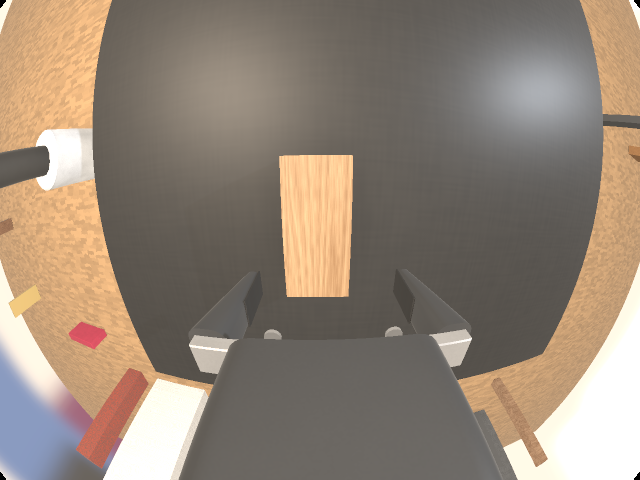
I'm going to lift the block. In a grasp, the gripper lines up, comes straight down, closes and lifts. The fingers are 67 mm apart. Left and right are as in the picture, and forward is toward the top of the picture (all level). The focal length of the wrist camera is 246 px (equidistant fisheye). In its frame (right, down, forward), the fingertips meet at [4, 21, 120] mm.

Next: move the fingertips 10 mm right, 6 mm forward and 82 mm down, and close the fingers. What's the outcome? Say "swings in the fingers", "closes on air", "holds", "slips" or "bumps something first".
bumps something first

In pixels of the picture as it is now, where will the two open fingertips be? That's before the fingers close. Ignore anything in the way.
[296, 225] and [379, 224]

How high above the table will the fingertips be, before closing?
34 mm

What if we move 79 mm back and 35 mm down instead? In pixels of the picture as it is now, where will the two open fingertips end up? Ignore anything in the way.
[282, 346] and [367, 345]

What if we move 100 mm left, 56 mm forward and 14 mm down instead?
[115, 182] and [200, 168]
